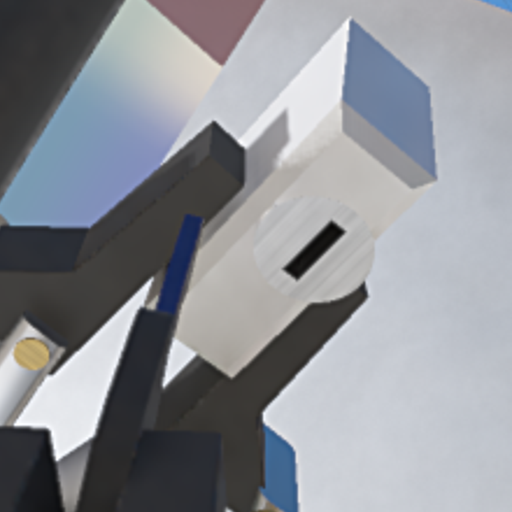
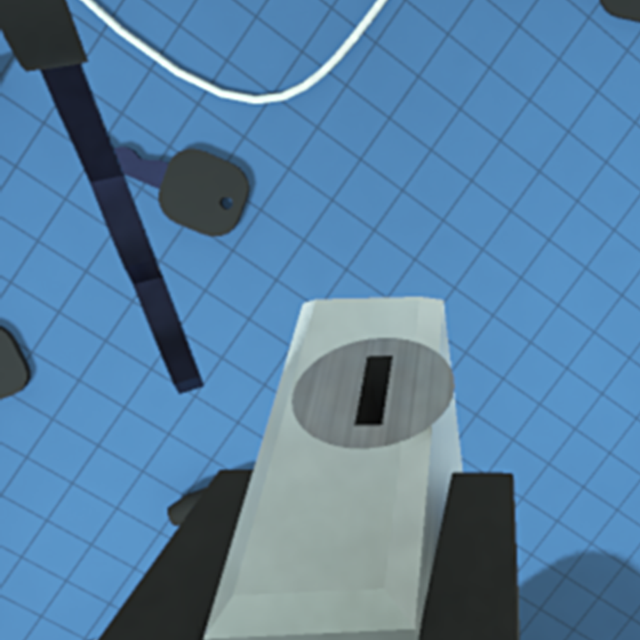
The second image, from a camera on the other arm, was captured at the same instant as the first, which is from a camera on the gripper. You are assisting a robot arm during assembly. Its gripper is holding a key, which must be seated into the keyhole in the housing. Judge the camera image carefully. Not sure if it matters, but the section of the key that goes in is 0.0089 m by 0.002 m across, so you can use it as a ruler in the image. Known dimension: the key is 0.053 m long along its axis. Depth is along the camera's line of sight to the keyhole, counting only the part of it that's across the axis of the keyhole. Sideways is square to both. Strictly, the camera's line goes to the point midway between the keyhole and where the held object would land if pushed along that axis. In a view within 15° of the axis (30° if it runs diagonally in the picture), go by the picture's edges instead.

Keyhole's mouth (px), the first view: (314, 250)
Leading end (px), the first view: (191, 236)
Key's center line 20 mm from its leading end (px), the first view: (161, 336)
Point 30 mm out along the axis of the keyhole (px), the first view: (295, 402)
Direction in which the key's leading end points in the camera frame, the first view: [0.01, -0.55, 0.84]
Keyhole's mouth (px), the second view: (374, 389)
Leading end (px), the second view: (188, 380)
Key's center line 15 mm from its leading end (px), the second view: (125, 223)
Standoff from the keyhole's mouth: 6 mm
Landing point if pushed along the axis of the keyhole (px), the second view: (210, 433)
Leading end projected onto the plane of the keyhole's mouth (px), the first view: (200, 210)
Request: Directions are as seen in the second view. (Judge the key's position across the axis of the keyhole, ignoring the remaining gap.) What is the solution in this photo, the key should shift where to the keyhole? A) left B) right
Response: B
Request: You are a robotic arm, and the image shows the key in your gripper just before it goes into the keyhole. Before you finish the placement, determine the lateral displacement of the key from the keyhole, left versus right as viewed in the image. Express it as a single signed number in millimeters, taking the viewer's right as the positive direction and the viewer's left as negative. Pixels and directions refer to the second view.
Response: -15 mm
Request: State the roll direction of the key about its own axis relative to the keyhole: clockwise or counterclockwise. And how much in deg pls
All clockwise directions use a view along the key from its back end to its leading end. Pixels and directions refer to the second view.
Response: 27° counterclockwise
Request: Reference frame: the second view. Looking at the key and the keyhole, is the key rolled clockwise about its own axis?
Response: No
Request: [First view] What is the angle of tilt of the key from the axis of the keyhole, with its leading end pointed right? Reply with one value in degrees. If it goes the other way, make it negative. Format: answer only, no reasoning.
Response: -1
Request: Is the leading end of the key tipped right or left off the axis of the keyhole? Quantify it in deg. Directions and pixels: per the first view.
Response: 1° left
